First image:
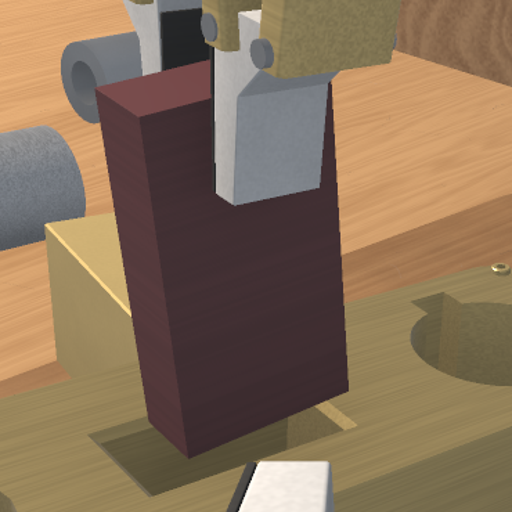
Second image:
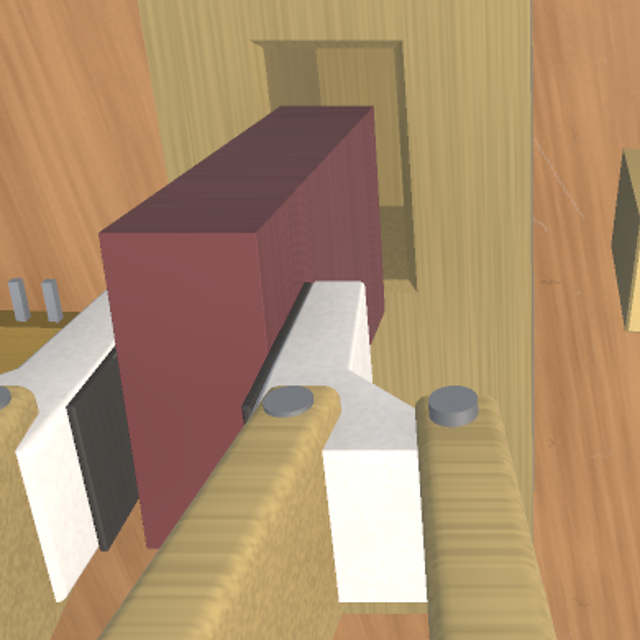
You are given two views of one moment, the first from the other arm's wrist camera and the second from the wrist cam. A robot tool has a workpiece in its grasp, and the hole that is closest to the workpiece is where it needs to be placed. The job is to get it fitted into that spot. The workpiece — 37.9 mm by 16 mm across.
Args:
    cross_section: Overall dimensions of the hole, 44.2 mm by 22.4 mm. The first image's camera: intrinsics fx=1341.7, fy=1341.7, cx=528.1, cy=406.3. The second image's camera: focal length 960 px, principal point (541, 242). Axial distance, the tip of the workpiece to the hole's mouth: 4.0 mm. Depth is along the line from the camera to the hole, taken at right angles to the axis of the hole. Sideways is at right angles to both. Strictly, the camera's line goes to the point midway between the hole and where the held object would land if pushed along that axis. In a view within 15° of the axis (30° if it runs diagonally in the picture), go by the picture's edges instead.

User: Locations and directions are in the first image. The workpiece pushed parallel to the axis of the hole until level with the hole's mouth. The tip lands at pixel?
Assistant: (250, 422)
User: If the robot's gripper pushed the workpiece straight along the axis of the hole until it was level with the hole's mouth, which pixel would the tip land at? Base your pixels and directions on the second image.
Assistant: (338, 203)
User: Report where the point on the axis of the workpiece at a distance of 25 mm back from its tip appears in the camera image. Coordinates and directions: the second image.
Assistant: (300, 258)
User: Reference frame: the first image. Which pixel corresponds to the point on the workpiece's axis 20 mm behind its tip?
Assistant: (241, 323)
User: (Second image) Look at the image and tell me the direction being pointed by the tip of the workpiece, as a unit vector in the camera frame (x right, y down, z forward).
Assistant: [0.00, -0.32, 0.95]
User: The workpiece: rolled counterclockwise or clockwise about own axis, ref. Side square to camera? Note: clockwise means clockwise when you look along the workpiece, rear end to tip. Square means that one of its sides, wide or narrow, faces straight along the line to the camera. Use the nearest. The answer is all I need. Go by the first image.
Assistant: Counterclockwise
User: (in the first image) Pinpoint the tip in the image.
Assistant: (250, 406)
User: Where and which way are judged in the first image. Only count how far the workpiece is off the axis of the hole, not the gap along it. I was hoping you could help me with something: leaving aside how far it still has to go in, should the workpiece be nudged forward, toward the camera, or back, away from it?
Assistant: forward
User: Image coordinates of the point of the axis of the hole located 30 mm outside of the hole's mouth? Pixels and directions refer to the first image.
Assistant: (223, 299)
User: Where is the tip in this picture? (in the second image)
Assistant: (334, 211)
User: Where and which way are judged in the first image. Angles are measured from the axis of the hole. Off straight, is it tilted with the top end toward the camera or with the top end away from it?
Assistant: Top toward
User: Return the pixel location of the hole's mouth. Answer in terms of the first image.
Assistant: (225, 429)
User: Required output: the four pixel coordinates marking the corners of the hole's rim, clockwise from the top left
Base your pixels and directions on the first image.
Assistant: (99, 436), (288, 378), (346, 424), (153, 489)
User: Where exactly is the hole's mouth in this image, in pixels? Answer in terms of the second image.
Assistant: (337, 173)
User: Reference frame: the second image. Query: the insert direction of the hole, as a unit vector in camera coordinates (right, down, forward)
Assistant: [0.00, -0.41, 0.91]
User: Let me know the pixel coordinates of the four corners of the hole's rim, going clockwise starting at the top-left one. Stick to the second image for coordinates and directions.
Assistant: (260, 50), (392, 50), (407, 284), (288, 284)
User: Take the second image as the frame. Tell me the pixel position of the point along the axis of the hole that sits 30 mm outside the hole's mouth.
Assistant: (299, 241)
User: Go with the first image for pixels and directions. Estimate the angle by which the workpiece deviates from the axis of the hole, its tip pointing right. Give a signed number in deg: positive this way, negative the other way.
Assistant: 5
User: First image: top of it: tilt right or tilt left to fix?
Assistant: right
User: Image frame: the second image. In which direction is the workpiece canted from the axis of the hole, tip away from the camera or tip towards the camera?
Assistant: Away
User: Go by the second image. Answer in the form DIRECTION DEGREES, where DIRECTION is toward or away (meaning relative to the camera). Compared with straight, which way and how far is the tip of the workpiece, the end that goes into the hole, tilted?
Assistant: away 5
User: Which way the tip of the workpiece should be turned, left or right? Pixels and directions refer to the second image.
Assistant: It should be turned to the left.
